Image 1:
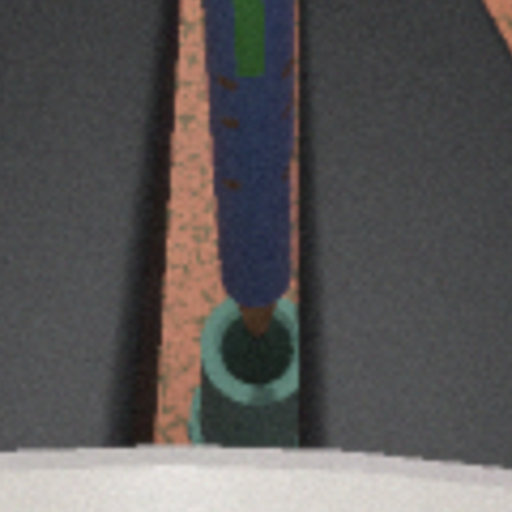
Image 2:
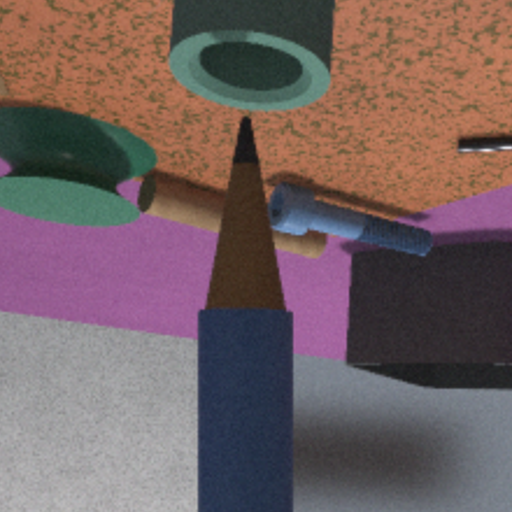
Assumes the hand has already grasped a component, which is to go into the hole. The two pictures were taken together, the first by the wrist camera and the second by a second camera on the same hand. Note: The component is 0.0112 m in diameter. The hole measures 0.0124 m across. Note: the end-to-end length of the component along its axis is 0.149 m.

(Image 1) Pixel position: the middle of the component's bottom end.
[258, 341]

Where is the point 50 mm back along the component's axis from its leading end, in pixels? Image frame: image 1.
[253, 176]

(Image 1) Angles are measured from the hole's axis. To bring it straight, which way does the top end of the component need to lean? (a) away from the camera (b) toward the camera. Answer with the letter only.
b

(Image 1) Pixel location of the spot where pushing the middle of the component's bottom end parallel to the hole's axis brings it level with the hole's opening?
[256, 354]

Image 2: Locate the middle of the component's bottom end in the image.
[245, 118]

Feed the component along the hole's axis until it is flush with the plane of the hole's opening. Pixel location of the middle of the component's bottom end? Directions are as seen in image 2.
[249, 68]

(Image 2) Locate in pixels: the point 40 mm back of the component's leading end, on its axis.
[245, 458]

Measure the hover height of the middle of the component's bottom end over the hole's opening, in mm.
6.1 mm

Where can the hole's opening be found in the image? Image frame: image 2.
[250, 74]

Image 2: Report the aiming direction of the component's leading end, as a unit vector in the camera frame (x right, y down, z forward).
[0.00, -1.00, 0.00]

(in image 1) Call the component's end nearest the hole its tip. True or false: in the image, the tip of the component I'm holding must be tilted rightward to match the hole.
False

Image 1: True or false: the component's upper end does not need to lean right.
false

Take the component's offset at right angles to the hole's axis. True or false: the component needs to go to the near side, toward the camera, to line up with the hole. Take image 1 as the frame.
False

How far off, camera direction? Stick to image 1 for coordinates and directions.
1.4 mm too close to the camera.

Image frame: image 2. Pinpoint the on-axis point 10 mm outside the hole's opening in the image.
[244, 155]

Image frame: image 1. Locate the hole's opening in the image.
[257, 345]

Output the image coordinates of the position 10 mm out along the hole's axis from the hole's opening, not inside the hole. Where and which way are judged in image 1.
[259, 324]
